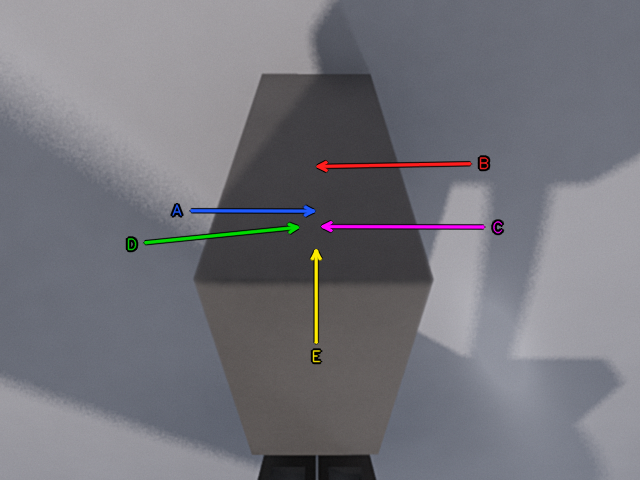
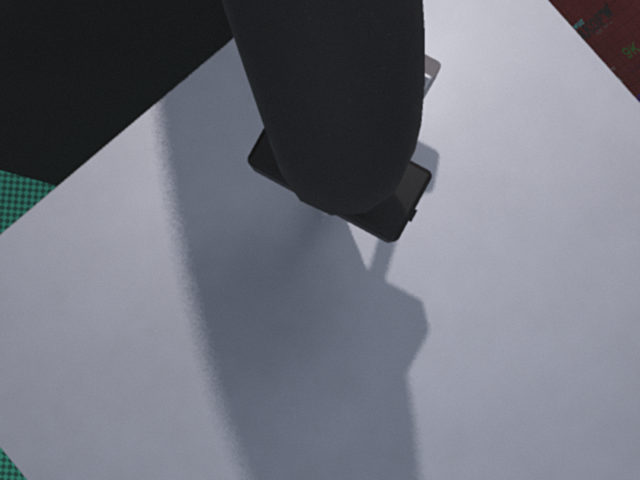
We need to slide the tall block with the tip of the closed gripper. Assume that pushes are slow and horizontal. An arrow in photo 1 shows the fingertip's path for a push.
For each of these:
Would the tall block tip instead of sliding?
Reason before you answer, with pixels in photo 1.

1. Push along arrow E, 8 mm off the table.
Center of mass: (315, 250)
Path: (316, 342) to (316, 250)
The push is 8 mm up, and the edge of the base is 26 mm past the center of mass.
Tipping takes table friction over about 3.2, and most tables have less.
Answer: No.
